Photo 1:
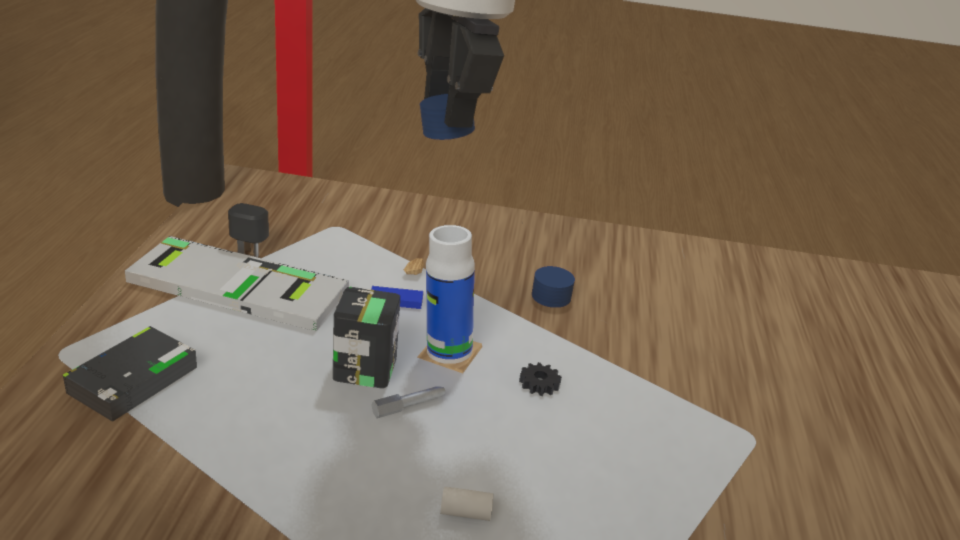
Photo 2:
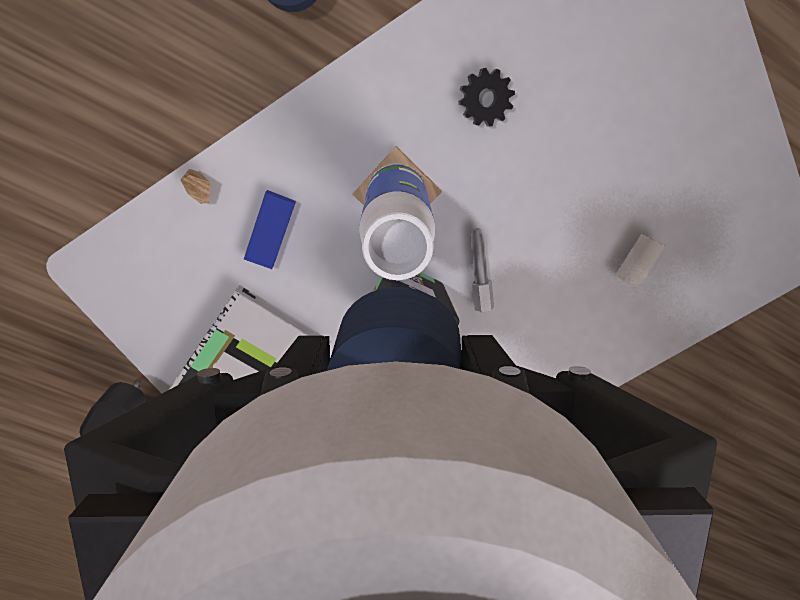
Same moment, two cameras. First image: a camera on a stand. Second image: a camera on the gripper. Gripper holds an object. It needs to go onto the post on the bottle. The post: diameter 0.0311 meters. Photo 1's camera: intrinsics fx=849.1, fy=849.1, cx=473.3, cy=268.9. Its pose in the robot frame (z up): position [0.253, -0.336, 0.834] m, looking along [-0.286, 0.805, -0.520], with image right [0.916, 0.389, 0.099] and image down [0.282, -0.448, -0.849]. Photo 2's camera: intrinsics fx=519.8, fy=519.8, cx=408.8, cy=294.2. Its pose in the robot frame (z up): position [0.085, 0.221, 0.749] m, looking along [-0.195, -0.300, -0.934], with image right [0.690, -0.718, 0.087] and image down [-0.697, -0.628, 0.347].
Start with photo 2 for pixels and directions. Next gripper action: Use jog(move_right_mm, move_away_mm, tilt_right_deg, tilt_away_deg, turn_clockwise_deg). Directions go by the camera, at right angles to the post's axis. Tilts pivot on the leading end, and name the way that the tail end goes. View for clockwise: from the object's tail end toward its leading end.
jog(0.0, -1.4, 4, -5, 0)
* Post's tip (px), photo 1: (450, 234)
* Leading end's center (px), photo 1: (449, 131)
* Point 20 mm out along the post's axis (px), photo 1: (450, 209)
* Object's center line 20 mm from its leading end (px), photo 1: (446, 102)
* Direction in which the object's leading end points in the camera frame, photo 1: [0.09, 0.88, 0.46]
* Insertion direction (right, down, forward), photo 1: [-0.02, 0.87, 0.49]
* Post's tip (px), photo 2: (397, 247)
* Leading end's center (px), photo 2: (399, 339)
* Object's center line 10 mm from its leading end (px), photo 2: (397, 360)
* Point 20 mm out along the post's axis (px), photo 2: (398, 263)
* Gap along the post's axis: 80 mm
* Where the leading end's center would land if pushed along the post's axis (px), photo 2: (397, 250)
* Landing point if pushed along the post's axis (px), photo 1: (448, 234)
